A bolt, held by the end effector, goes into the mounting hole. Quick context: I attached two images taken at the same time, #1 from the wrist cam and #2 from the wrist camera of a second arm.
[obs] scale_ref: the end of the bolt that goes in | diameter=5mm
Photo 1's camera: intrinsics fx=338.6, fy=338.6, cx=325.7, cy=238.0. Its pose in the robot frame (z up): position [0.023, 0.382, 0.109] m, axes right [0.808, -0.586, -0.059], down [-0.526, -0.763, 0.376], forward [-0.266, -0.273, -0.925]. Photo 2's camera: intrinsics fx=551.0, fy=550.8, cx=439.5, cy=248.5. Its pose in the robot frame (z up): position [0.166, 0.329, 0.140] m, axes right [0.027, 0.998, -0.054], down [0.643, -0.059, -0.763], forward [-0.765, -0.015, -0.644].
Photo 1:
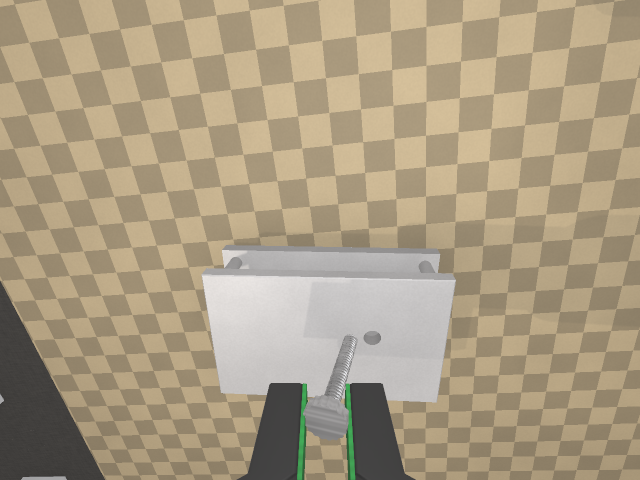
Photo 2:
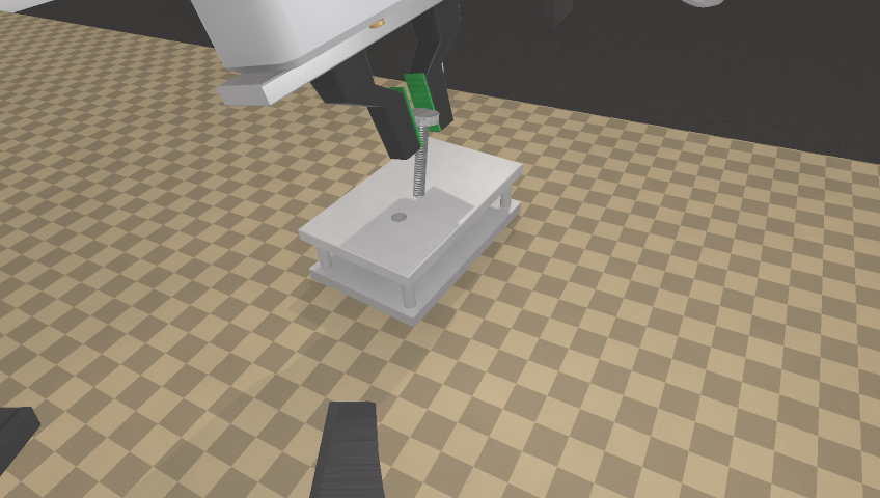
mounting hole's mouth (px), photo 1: (372, 337)
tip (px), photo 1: (350, 339)
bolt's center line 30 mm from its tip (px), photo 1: (328, 409)
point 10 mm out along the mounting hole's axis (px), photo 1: (374, 356)
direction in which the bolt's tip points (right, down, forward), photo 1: [0.26, -0.36, 0.90]
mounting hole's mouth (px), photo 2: (398, 217)
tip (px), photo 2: (418, 195)
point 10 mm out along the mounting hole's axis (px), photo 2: (396, 197)
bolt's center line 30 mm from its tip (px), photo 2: (422, 123)
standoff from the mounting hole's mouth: 7.6 mm
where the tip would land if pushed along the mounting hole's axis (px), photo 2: (420, 210)
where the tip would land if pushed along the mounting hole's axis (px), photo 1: (350, 326)
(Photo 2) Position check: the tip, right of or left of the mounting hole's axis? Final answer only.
right
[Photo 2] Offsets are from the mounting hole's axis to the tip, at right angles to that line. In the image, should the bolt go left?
Yes
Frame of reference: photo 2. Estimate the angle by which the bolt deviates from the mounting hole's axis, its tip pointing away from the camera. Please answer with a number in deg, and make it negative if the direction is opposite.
-8.7
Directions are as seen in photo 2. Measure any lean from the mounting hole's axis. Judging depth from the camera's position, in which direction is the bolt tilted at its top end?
Away from the camera's position
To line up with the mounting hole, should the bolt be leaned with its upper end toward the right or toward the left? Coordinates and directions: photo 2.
Its upper end should be leaned toward the left.
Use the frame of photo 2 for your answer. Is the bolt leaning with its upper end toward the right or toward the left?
Its upper end is leaning toward the right.
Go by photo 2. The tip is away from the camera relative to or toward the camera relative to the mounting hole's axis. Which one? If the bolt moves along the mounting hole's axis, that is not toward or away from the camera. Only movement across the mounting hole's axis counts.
away
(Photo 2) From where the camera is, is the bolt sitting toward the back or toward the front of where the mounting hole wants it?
back
